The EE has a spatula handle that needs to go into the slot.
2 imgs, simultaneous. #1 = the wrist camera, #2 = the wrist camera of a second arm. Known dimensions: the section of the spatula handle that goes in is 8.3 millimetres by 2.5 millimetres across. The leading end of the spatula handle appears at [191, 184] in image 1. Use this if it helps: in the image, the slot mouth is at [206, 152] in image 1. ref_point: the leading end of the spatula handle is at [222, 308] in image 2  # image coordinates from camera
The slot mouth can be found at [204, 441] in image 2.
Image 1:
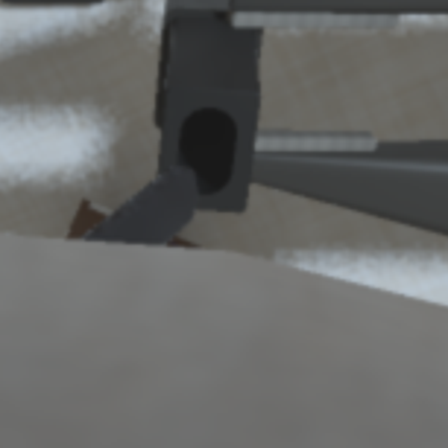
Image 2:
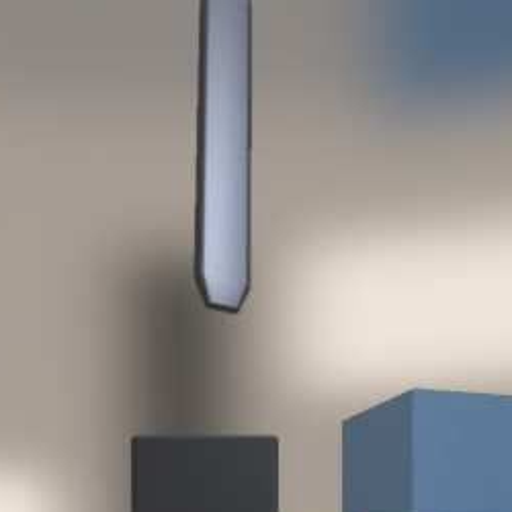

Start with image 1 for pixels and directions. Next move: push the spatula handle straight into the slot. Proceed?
Not yet. Swing the spatula handle's tail end 21 deg to the right and 3 deg further from the camera, pivoting on its leading end. Roll it 18 deg clockwise, as seen from its tail end. Move the spatula handle 3 mm further from the camera. Then slide it straight in.
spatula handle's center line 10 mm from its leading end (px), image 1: [161, 209]
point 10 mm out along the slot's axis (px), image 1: [206, 178]
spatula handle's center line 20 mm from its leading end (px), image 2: [223, 186]
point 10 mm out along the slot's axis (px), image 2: [204, 366]
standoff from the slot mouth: 18 mm
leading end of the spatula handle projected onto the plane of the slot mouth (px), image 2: [221, 442]
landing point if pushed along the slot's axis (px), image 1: [193, 135]

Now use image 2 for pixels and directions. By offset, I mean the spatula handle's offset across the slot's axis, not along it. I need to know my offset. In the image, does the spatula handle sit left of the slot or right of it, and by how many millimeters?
Right of it, 2 mm

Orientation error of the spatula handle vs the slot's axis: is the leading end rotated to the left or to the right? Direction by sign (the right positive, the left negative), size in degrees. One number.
-1

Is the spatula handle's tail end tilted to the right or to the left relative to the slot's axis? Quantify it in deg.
1 deg right
